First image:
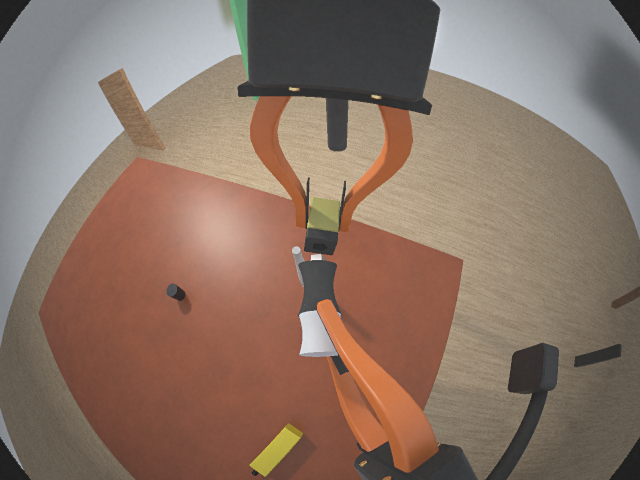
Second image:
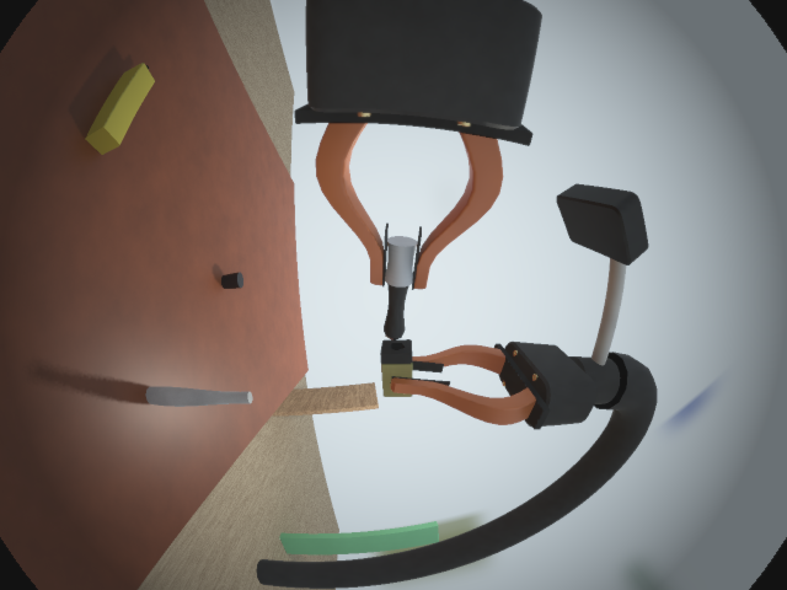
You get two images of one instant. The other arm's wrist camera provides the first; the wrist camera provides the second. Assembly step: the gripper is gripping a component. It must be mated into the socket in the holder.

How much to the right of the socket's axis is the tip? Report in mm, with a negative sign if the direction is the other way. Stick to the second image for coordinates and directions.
-1.6
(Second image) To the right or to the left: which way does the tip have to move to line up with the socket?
Right
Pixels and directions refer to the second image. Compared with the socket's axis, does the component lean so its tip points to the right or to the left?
Left
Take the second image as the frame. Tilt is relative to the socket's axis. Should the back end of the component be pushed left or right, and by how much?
Left, 6.7°
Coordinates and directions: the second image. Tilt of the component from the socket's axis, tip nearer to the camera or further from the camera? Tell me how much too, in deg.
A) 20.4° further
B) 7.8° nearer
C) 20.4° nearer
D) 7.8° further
D
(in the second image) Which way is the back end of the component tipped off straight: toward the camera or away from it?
The back end is tipped toward the camera.
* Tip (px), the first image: (317, 257)
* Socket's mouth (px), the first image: (319, 247)
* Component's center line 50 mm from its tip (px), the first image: (321, 336)
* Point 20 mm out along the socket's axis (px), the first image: (316, 276)
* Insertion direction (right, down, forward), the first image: [0.10, -0.85, 0.51]
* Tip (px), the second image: (393, 335)
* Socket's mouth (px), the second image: (396, 346)
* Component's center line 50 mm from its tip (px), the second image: (400, 258)
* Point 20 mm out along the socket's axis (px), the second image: (395, 316)
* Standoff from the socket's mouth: 7.0 mm
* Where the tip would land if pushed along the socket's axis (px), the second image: (394, 345)
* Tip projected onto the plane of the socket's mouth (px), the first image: (318, 248)
